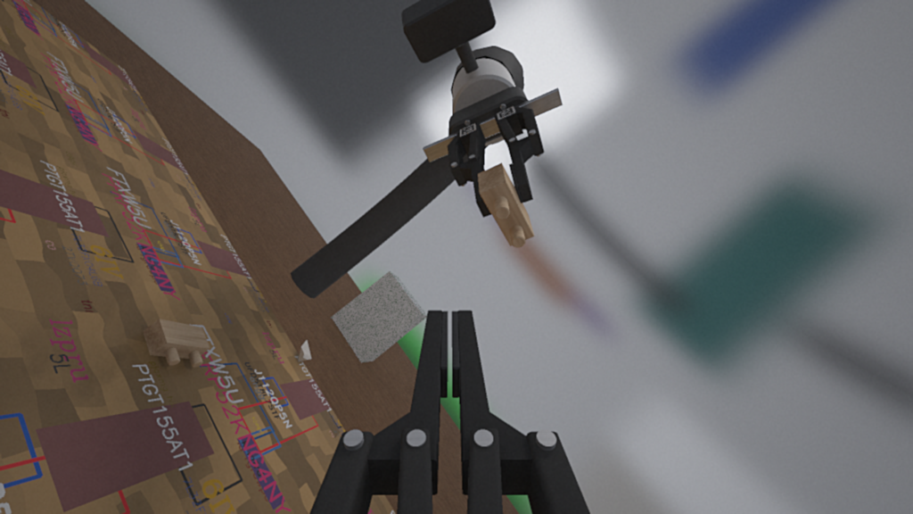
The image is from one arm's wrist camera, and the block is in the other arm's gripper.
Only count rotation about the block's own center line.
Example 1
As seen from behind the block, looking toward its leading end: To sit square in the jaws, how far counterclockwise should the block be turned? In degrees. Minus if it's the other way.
5

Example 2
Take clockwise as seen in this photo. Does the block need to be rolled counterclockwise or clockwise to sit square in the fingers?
clockwise

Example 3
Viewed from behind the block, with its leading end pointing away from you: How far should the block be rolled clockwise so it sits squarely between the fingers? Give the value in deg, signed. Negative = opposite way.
-5
